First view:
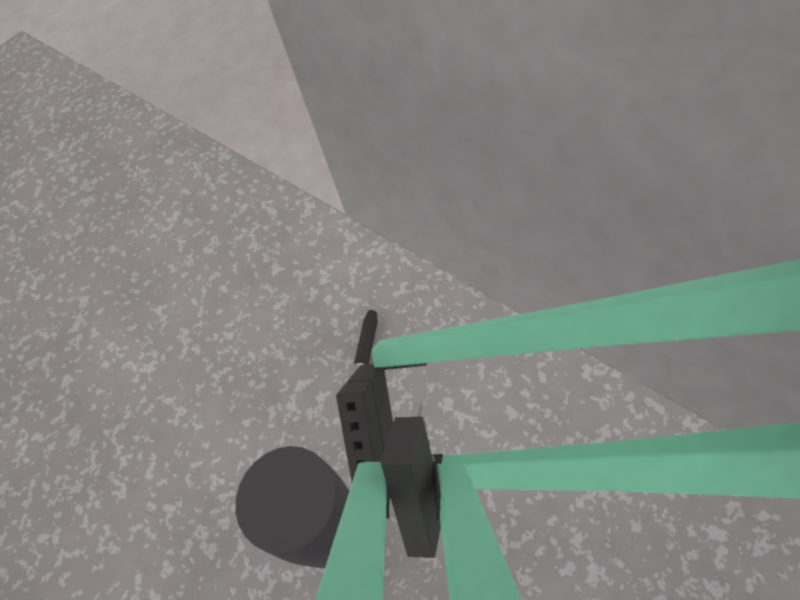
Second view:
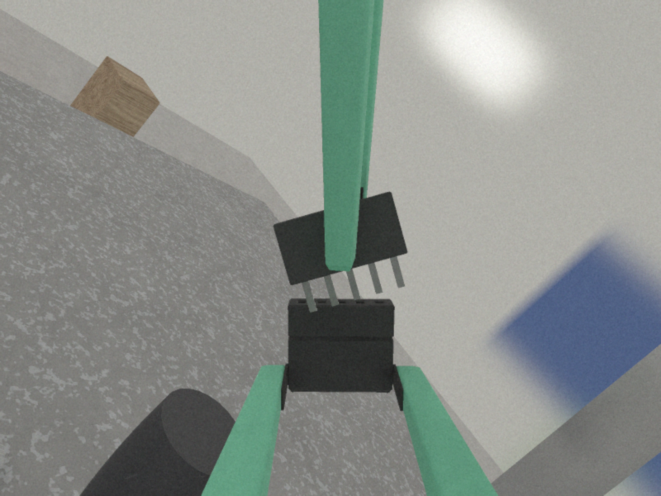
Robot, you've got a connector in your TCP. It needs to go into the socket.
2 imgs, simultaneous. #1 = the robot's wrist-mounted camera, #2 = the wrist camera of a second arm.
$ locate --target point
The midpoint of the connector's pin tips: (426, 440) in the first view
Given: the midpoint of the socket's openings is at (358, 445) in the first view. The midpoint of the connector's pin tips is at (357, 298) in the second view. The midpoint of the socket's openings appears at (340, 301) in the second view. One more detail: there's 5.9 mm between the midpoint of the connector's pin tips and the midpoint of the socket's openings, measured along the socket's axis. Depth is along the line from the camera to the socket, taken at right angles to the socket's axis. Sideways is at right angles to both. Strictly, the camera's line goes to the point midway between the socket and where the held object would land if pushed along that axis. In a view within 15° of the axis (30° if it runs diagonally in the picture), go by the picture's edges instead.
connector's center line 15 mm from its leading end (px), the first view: (414, 490)
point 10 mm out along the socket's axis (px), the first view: (346, 465)
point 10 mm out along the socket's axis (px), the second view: (341, 264)
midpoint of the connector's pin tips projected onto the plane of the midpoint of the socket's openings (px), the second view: (356, 324)
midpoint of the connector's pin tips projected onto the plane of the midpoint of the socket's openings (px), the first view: (430, 430)
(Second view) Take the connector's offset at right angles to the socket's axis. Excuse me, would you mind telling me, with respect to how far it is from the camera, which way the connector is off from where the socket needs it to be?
Too near the camera
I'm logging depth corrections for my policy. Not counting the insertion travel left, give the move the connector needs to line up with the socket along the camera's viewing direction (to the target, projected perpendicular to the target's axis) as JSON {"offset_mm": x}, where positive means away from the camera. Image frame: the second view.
{"offset_mm": 18.5}
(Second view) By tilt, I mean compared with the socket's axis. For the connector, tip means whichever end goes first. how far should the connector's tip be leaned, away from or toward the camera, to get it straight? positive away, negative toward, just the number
+3°
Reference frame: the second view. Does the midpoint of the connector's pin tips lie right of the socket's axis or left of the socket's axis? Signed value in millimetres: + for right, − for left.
3.9
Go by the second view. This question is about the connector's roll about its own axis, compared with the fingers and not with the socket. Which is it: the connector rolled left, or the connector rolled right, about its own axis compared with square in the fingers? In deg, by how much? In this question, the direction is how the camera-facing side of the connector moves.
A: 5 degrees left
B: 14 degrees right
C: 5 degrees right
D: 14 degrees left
B
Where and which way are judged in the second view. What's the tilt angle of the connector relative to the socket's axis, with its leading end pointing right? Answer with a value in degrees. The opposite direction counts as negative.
16
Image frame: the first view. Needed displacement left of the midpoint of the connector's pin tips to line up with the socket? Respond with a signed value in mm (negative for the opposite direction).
14.2
